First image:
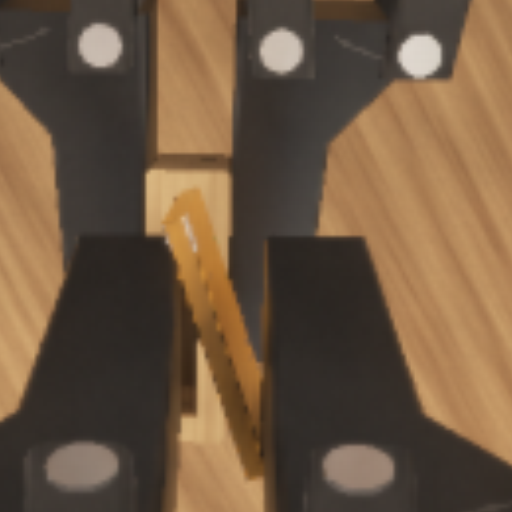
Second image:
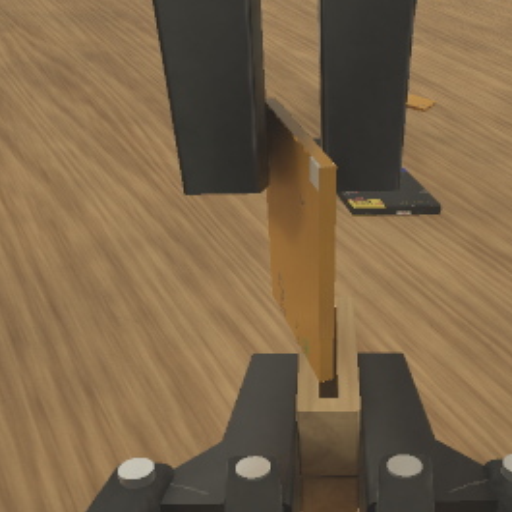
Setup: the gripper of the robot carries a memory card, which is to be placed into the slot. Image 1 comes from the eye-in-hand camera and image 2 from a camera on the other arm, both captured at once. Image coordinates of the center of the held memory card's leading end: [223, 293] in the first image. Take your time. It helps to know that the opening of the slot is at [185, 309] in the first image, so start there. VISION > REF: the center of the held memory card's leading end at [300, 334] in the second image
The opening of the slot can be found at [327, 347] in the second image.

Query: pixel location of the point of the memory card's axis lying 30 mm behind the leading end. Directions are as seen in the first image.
[216, 347]

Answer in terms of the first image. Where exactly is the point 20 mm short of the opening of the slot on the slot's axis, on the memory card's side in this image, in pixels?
[178, 348]

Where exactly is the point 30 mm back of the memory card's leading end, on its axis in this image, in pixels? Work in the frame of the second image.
[295, 143]

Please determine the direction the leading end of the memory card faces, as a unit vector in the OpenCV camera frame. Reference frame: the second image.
[-0.02, 0.75, 0.66]

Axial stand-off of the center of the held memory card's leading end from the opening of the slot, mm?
4.8 mm

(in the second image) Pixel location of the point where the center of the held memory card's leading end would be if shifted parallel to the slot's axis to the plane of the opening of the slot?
[301, 358]

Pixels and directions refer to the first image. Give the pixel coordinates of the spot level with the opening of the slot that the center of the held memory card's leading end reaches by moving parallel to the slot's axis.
[224, 285]

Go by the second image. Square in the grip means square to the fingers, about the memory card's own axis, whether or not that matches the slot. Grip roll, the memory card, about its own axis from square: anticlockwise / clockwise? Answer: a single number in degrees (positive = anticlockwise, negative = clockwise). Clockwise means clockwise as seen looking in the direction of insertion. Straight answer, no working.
18

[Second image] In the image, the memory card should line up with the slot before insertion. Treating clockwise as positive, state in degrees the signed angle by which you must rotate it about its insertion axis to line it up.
+20°

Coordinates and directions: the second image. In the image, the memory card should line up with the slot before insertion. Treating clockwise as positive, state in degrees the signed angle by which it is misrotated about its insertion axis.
-20°

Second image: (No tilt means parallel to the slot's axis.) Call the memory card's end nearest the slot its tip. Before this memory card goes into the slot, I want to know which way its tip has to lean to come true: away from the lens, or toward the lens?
Toward the lens

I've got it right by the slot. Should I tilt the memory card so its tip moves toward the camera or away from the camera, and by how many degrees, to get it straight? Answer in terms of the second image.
Tip toward the camera, 2°

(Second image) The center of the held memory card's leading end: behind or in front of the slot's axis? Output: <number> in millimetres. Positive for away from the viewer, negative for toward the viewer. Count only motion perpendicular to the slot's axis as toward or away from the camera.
-2.7

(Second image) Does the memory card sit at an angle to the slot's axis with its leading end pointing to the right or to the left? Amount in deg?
Left, 1 deg

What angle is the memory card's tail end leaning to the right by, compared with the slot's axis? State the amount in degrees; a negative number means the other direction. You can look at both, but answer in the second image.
1
